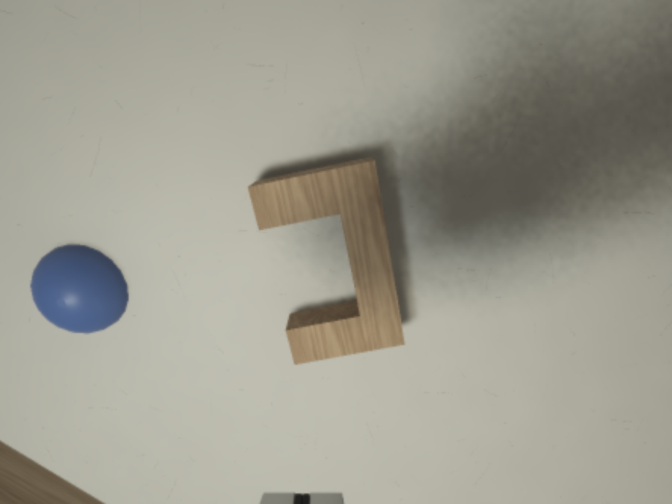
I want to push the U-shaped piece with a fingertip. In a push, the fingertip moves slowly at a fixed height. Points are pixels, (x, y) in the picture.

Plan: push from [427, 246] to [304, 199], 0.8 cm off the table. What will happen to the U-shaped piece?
It slides, and turns counterclockwise by about 40° (seen from above).
